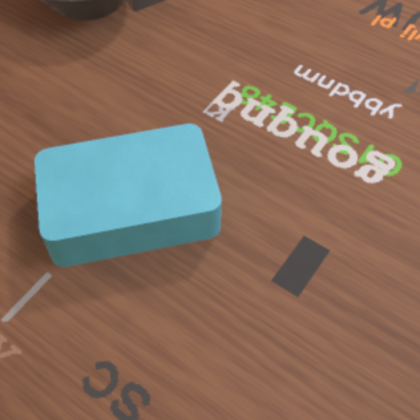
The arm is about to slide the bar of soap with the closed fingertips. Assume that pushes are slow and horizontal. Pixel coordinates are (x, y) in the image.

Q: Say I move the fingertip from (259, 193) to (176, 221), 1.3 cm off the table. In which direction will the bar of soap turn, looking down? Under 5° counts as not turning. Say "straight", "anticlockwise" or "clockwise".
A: clockwise
